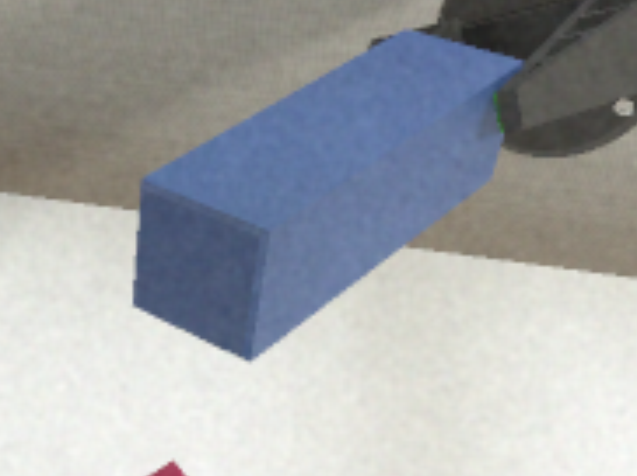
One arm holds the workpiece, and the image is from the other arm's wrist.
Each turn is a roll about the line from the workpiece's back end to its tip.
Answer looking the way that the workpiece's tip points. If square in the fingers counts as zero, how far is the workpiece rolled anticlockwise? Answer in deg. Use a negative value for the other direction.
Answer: 27
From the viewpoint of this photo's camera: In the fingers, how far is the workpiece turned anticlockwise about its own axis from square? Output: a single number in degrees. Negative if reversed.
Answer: -27
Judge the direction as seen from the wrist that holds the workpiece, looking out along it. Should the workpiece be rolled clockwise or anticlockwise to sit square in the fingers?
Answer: Clockwise
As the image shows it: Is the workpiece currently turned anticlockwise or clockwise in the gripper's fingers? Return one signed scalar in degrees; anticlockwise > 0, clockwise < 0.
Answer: -27
